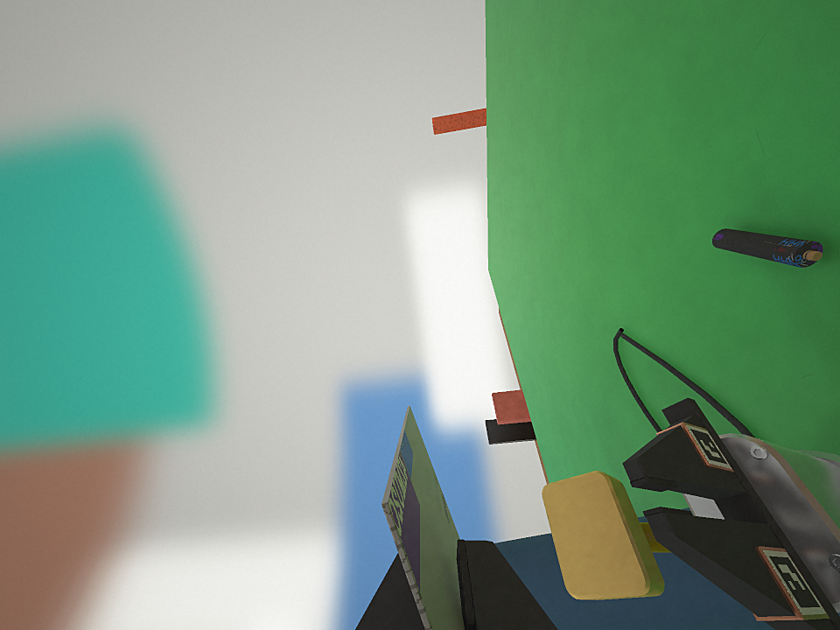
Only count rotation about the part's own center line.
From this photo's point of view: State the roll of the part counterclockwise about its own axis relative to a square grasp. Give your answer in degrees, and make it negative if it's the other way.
21
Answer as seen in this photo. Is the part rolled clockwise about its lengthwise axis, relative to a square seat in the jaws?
No
